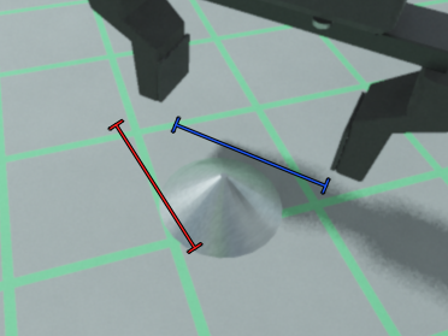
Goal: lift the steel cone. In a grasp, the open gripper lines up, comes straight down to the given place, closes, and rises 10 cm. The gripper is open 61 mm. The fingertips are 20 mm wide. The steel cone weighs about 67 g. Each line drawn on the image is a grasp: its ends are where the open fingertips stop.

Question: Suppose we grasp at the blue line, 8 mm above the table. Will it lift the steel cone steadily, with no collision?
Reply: No.
